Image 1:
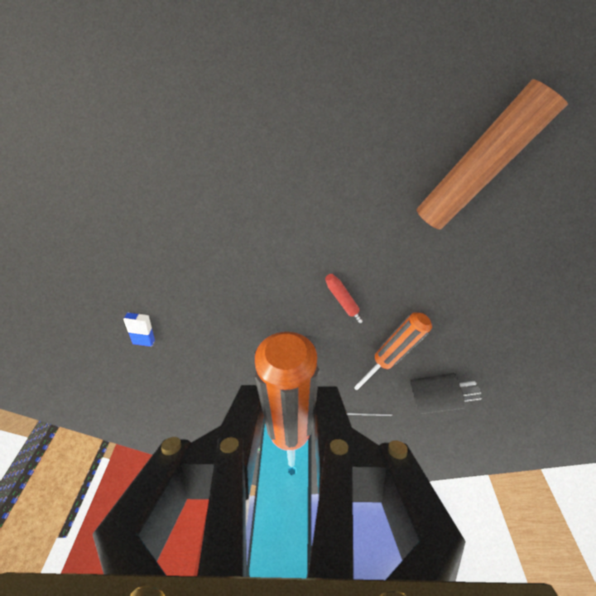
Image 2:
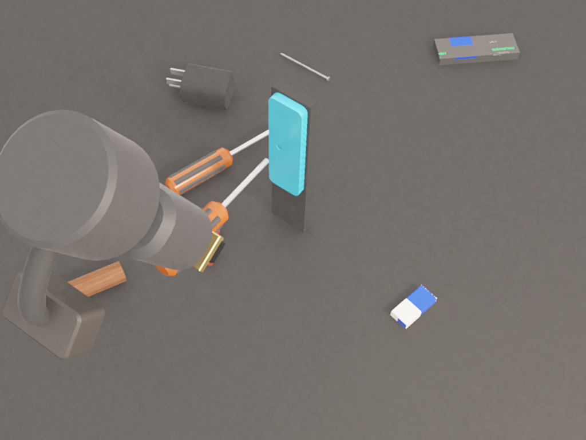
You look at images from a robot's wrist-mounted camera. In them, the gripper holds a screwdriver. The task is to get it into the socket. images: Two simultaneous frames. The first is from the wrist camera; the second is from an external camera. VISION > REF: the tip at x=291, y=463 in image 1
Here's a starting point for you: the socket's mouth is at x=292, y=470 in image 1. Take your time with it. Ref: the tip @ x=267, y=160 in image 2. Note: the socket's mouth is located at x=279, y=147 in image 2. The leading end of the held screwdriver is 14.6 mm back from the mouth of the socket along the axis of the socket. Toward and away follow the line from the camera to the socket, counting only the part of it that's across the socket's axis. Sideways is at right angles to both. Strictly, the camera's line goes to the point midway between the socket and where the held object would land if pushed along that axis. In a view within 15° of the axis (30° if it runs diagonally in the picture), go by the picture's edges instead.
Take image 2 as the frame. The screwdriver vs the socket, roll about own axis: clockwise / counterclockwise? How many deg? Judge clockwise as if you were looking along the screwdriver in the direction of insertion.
Hard to tell from this view: probably between 26° clockwise and 10° counterclockwise. A closer look or another angle would help.

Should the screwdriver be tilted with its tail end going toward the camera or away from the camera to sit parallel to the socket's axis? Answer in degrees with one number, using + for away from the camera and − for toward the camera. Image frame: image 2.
1

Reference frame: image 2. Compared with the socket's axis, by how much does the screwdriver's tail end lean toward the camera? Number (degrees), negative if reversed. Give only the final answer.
1
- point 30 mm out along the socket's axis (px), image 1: x=291, y=455
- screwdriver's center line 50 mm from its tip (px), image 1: x=290, y=433
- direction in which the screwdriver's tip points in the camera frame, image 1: [0.00, 0.68, 0.74]
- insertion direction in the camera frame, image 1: [0.00, 0.69, 0.72]
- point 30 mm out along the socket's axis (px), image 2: x=254, y=173
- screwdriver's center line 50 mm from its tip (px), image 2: x=224, y=204
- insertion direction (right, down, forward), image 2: [0.58, -0.67, 0.46]
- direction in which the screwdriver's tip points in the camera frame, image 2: [0.58, -0.66, 0.47]
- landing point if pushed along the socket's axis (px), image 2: x=279, y=147
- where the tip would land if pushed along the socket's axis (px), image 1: x=292, y=470
